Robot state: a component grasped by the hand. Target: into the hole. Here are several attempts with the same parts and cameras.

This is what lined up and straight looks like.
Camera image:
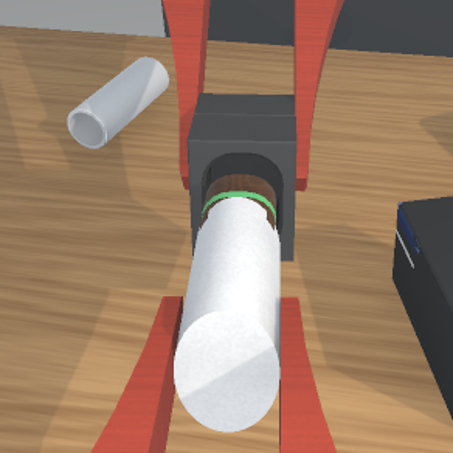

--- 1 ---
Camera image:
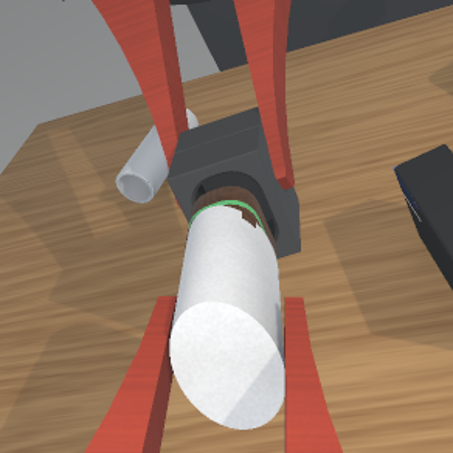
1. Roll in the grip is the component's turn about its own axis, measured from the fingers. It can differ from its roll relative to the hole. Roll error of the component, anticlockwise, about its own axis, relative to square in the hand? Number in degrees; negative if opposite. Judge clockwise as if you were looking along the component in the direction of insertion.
+21

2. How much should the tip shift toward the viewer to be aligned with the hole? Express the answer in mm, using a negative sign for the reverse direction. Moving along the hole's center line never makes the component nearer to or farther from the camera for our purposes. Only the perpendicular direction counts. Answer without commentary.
-10

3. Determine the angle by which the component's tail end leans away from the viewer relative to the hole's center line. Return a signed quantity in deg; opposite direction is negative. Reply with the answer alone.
-6

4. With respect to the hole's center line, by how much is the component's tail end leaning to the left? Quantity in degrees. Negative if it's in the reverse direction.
-2
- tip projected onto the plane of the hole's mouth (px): (239, 186)

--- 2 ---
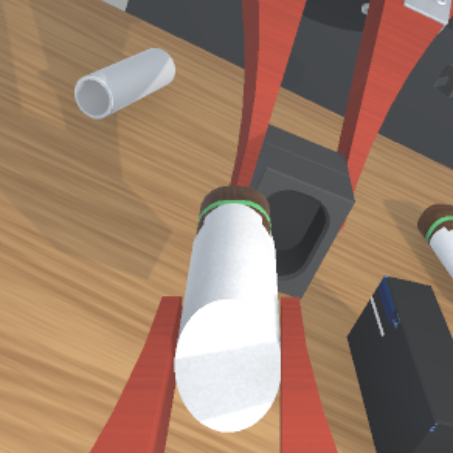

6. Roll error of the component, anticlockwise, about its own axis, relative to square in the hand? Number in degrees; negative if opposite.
0

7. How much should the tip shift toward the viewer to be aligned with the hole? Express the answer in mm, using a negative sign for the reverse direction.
-12

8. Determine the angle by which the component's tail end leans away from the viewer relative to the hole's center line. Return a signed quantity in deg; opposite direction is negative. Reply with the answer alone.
-4

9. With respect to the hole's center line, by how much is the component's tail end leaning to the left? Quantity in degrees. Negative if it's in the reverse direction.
-1
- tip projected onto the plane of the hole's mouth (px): (238, 196)

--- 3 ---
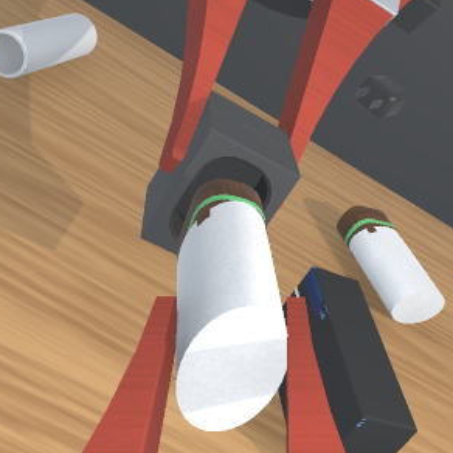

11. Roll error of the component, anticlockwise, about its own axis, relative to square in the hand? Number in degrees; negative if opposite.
-20

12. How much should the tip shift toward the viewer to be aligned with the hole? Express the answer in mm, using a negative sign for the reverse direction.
0

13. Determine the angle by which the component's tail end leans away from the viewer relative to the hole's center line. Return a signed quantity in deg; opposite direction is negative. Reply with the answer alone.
+1

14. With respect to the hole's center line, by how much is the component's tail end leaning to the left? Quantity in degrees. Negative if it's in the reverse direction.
-1
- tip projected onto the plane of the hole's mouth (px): (218, 207)
